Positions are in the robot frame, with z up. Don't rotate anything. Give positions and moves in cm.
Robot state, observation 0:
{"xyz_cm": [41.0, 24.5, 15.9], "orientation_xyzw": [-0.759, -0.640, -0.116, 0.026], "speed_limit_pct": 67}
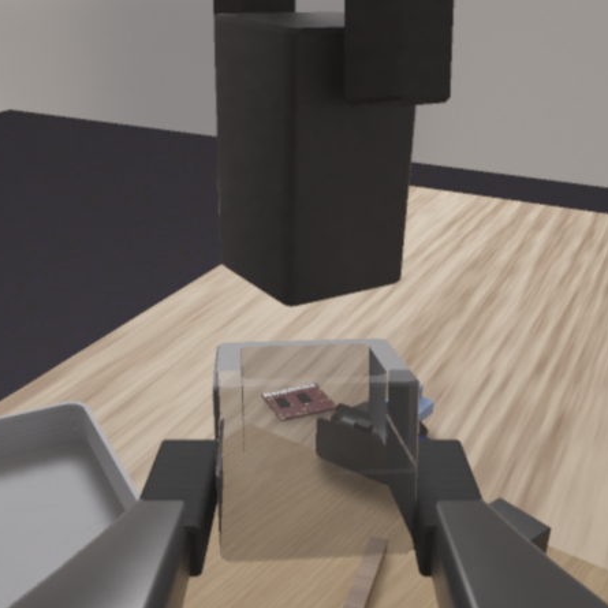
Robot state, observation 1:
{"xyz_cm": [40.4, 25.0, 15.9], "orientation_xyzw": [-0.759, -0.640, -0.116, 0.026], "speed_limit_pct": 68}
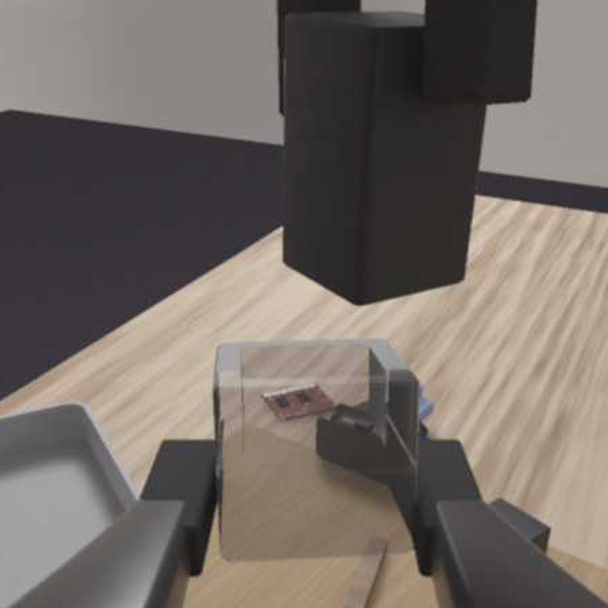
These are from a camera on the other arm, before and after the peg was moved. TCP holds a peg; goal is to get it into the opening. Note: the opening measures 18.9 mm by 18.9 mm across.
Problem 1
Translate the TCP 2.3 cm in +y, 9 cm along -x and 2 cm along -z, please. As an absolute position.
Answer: [31.4, 27.3, 13.9]

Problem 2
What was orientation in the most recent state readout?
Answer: [-0.759, -0.640, -0.116, 0.026]
